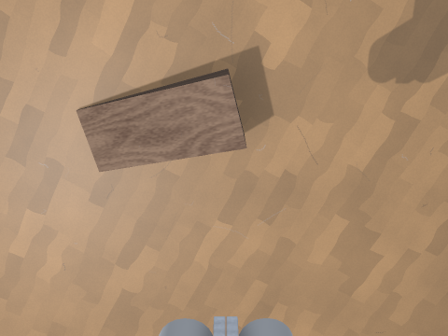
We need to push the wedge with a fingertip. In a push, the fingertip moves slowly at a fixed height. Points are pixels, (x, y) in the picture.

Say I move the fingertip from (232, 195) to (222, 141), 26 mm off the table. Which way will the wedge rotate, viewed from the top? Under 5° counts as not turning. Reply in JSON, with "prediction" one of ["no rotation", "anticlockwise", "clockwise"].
{"prediction": "anticlockwise"}
